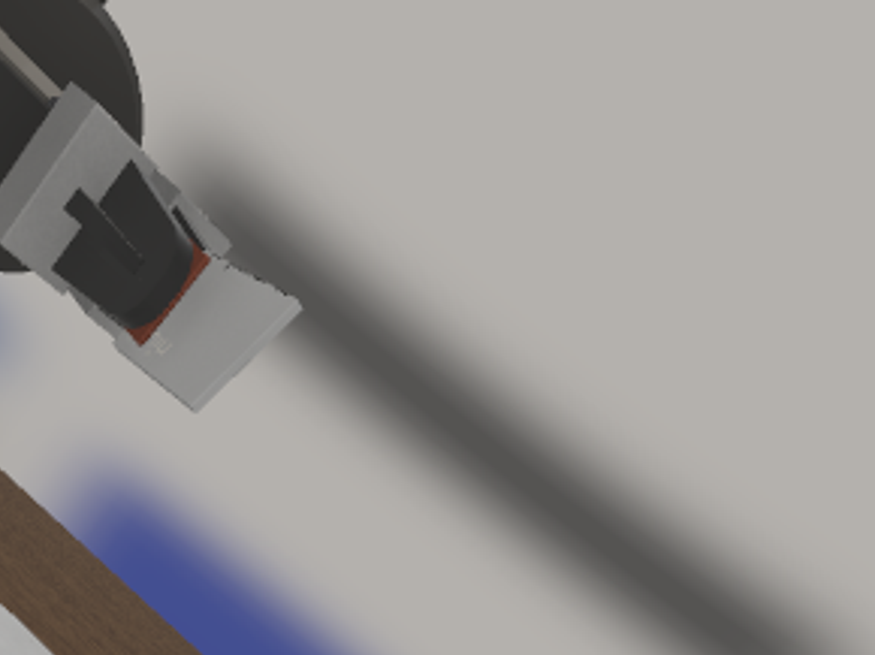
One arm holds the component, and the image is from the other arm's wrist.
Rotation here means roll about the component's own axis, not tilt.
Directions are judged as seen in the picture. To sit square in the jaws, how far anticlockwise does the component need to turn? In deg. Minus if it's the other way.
12

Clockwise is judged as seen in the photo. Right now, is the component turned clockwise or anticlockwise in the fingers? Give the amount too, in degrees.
12° clockwise

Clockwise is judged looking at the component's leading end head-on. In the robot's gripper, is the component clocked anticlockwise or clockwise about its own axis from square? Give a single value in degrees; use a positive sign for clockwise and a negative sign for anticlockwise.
12

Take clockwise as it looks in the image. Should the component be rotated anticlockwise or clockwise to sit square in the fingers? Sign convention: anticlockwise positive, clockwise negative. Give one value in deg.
12
